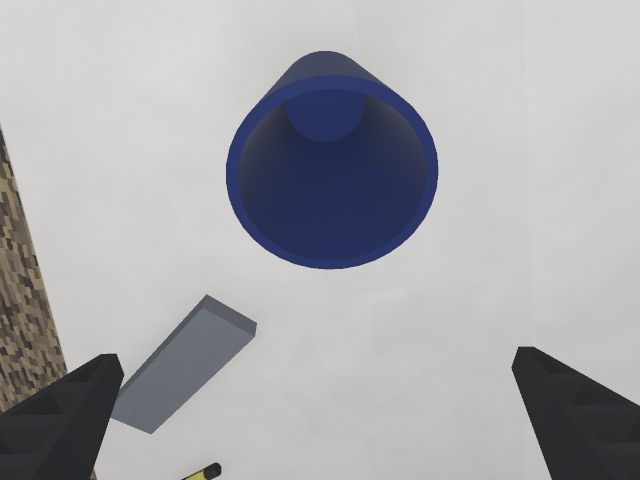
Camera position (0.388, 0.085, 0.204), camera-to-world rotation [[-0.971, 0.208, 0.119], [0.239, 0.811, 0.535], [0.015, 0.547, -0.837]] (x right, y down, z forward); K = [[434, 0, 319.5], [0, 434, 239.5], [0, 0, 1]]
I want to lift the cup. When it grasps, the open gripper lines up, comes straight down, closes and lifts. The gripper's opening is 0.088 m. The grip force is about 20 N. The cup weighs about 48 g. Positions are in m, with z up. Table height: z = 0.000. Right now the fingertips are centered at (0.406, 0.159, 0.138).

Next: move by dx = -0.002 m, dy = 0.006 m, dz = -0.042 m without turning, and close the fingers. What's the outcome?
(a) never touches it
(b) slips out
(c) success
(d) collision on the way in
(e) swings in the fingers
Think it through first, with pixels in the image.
Open fingertips: (186, 270) and (469, 265)
Their height above the table: 0.096 m
Way in: clear.
Between the pads: nothing. They close 0.007 m short of it.
Answer: a
